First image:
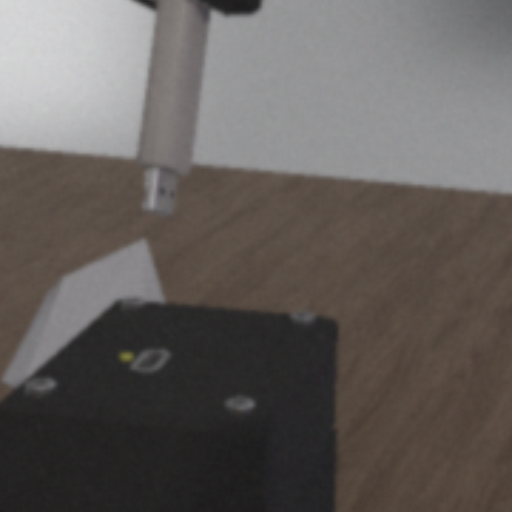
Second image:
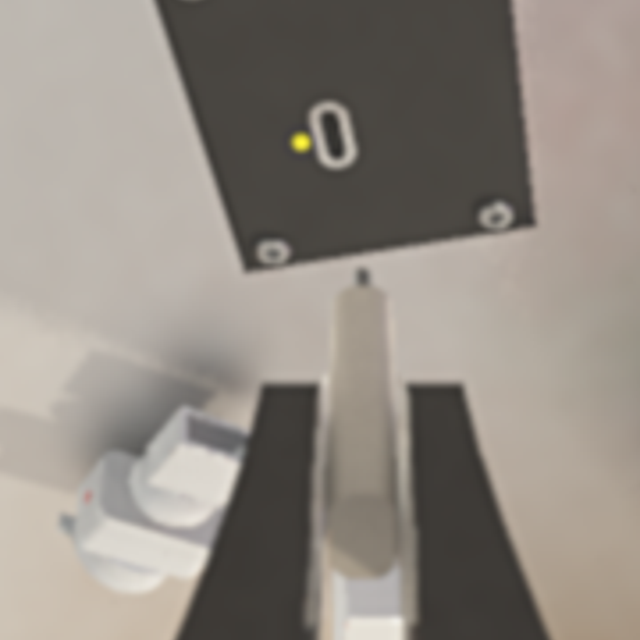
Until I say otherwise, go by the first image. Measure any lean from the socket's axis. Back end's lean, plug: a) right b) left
a
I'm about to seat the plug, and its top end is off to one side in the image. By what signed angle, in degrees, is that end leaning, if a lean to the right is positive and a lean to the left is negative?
6.0°
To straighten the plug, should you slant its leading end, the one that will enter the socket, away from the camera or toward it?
away
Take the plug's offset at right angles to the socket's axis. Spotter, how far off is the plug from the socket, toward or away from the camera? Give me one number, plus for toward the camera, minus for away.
+4.8 mm
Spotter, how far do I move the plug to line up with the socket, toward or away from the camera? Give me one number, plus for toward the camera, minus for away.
-4.8 mm
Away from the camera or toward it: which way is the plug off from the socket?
toward
